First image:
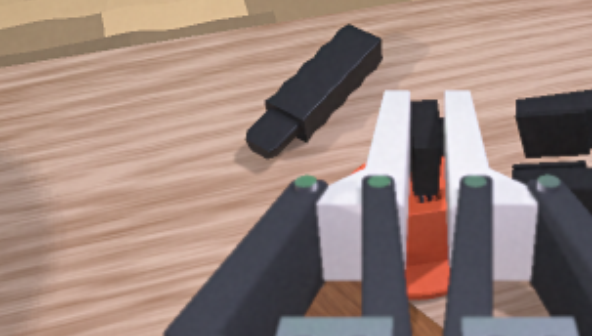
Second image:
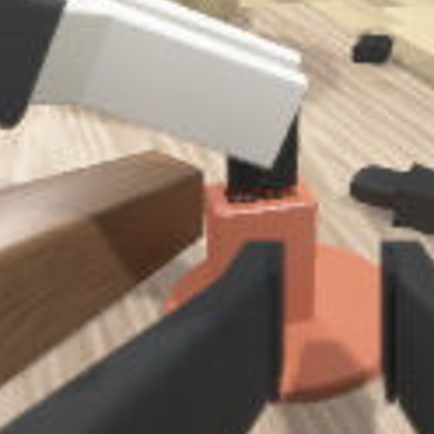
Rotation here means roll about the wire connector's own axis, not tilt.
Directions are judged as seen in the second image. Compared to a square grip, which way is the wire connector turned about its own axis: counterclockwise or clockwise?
Counterclockwise
